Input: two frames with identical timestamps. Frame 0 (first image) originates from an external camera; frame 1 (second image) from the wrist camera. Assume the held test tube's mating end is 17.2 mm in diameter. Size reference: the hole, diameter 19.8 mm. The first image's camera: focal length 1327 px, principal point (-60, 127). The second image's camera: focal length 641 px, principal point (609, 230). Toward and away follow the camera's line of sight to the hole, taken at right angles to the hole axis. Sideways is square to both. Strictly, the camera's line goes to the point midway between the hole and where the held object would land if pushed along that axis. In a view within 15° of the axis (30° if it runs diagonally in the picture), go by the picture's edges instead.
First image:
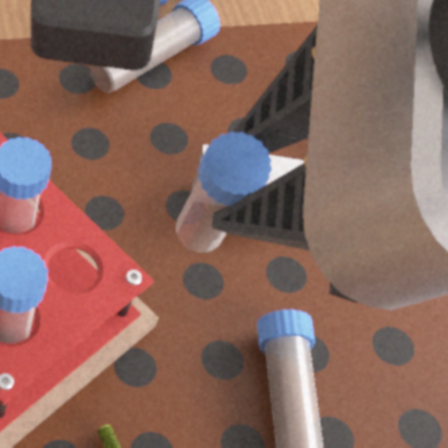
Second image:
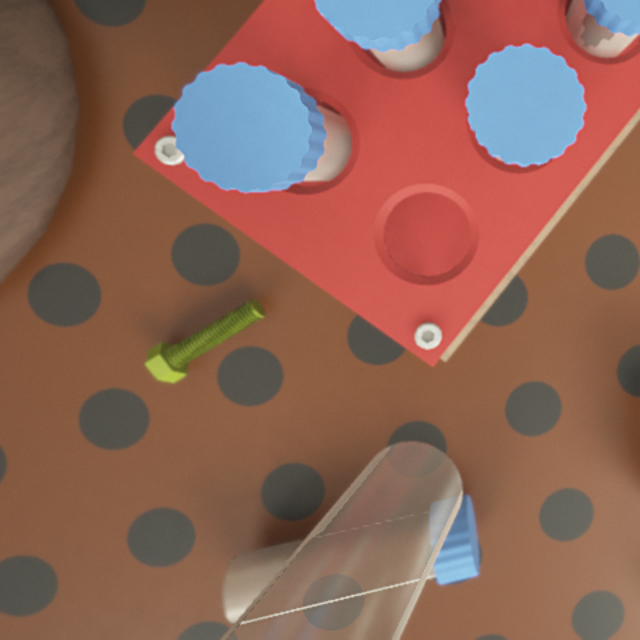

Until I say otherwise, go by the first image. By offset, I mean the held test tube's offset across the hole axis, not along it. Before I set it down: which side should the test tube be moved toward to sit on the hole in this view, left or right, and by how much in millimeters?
Left, 39.6 millimeters
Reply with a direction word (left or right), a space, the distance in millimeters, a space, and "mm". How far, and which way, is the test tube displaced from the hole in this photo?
right 39.6 mm
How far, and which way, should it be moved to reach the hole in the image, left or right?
39.6 mm left
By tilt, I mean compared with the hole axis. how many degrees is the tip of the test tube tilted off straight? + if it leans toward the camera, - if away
-10°
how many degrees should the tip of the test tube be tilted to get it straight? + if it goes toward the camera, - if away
+10°
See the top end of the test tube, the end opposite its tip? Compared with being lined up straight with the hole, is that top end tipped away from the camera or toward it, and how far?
Toward the camera, 10 degrees.
